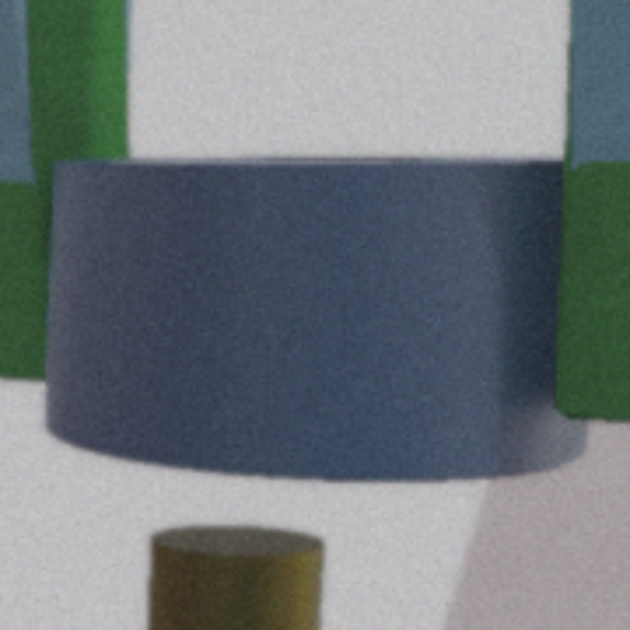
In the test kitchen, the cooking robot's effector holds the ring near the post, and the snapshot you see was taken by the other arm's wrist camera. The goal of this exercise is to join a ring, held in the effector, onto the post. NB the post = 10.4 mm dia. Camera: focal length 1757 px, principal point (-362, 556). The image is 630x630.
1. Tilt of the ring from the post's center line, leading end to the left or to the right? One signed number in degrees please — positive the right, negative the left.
-1

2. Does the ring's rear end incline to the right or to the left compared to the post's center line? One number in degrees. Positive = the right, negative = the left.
1

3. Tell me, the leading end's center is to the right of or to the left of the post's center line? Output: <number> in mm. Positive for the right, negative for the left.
3.6

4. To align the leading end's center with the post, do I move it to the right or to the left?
left

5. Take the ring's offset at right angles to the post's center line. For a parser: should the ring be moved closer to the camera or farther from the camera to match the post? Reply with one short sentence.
It should be moved closer to the camera.

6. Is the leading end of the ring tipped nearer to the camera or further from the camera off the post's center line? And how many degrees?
further, 2°

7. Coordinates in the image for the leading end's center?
(301, 435)

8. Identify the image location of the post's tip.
(236, 539)

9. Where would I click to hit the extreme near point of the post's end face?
(234, 555)

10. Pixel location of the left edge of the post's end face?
(149, 535)

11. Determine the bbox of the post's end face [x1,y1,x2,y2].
[149, 524, 325, 555]

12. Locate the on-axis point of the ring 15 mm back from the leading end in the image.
(320, 194)

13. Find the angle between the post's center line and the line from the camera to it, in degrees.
79°

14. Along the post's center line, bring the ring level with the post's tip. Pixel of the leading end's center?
(296, 528)

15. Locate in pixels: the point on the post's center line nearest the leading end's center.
(240, 443)

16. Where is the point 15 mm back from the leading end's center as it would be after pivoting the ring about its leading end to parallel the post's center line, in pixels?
(313, 193)
